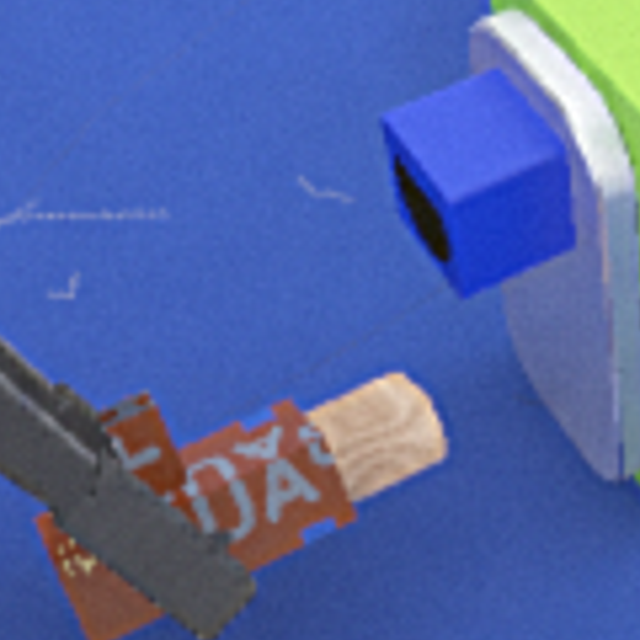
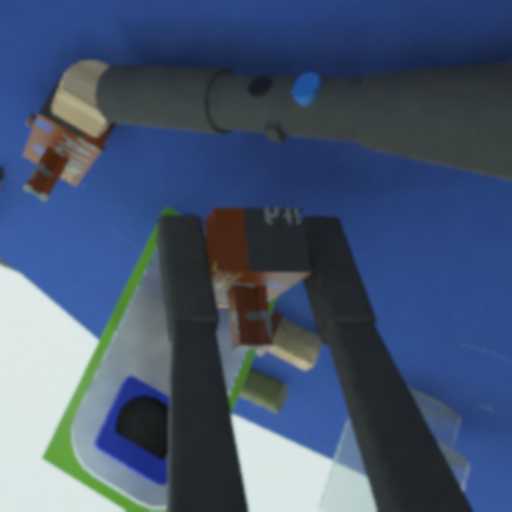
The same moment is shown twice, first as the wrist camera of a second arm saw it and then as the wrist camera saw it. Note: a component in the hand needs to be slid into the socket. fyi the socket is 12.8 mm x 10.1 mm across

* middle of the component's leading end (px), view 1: (422, 408)
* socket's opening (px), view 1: (422, 208)
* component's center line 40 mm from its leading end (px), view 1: (93, 567)
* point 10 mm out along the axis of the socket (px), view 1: (335, 246)
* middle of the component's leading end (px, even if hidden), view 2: (210, 290)
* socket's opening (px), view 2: (146, 429)
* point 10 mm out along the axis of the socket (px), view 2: (151, 427)
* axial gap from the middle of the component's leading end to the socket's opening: 4.2 mm
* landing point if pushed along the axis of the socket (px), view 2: (207, 294)
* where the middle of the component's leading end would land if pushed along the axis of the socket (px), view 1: (454, 393)
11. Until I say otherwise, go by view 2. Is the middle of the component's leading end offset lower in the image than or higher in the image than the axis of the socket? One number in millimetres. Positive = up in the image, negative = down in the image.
+27.0
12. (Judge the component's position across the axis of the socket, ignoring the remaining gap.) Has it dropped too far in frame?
No
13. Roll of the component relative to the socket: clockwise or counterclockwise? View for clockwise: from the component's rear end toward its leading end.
counterclockwise
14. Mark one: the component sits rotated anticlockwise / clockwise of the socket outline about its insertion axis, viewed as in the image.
anticlockwise
